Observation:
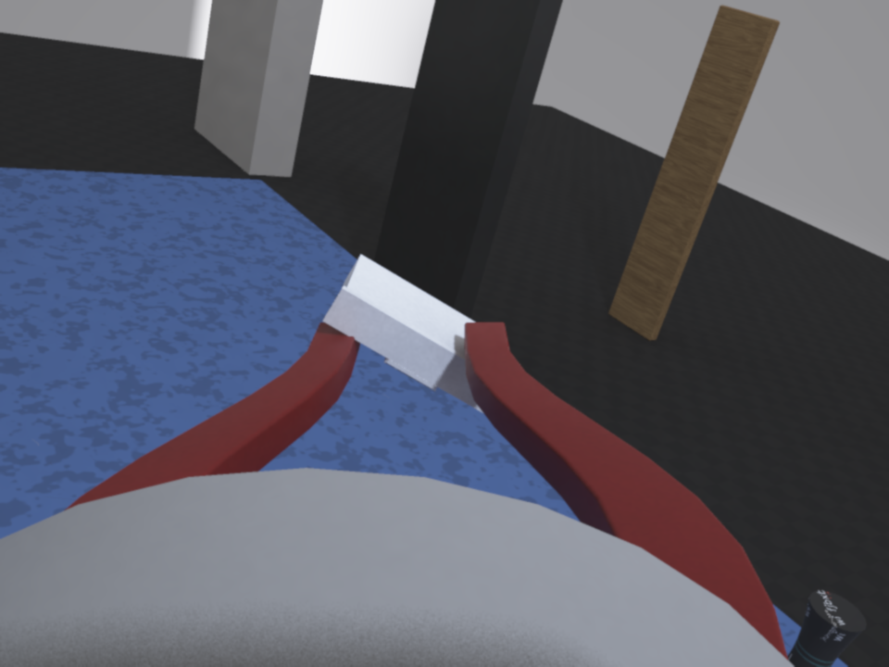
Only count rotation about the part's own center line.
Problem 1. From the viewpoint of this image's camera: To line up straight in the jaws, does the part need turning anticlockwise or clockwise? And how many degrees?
Anticlockwise, 32°
